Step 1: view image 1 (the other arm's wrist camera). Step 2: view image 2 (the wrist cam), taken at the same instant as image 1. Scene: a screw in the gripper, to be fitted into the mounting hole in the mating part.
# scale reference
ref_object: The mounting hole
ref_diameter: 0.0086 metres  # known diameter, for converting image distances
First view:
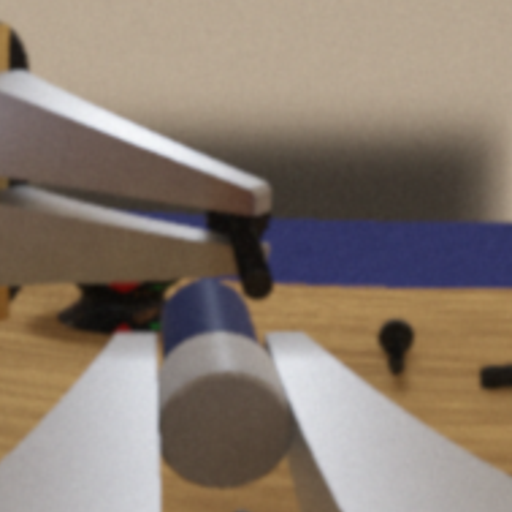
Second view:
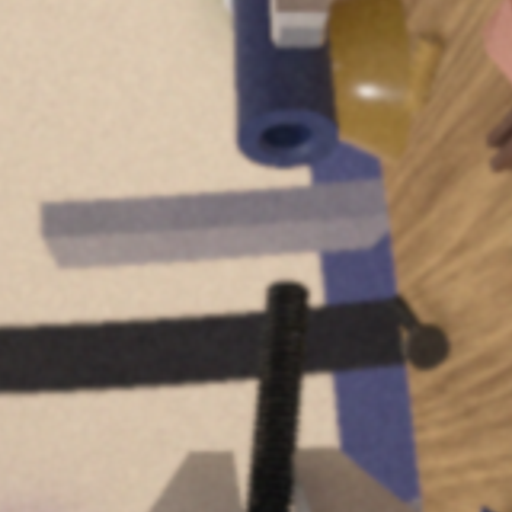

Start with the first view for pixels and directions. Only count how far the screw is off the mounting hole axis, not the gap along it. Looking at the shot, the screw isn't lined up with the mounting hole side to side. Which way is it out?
Right
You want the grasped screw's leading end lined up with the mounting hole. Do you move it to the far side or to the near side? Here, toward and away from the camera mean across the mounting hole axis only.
near side
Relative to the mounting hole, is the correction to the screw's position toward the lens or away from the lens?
Toward the lens
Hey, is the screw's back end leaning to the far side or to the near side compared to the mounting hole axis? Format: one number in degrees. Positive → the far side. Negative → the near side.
-7
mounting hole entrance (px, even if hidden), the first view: [205, 320]
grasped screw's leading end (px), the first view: [257, 286]
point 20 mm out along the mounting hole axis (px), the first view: [200, 291]
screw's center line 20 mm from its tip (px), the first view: [248, 253]
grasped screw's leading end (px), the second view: [288, 289]
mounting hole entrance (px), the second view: [287, 140]
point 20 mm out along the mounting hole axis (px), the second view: [293, 238]
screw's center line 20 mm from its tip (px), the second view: [279, 393]
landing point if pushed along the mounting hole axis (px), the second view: [282, 181]
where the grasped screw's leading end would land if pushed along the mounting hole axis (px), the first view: [270, 319]
